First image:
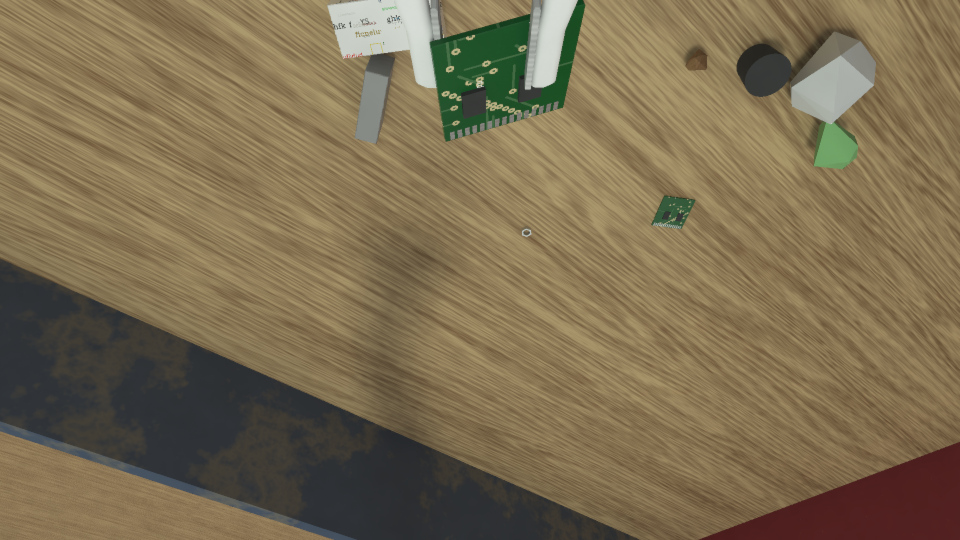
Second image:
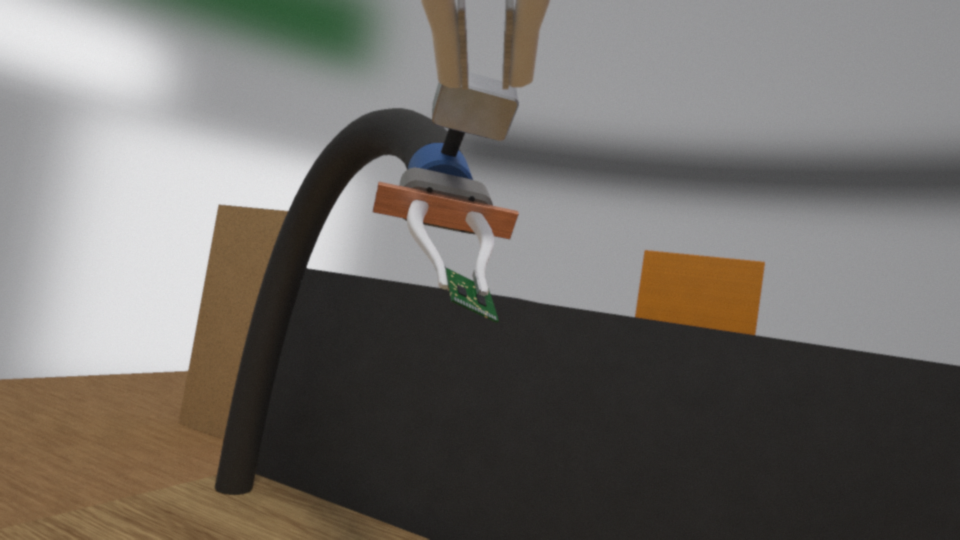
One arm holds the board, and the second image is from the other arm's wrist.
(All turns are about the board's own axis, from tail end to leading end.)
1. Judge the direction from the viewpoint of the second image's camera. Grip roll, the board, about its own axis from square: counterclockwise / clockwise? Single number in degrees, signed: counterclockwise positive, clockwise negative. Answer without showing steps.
-18
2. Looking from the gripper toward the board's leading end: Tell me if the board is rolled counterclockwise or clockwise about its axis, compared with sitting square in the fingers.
Counterclockwise
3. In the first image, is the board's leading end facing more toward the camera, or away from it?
Away
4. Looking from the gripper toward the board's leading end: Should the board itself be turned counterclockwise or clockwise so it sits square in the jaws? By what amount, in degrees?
18 degrees clockwise
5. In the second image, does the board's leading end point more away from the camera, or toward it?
Toward
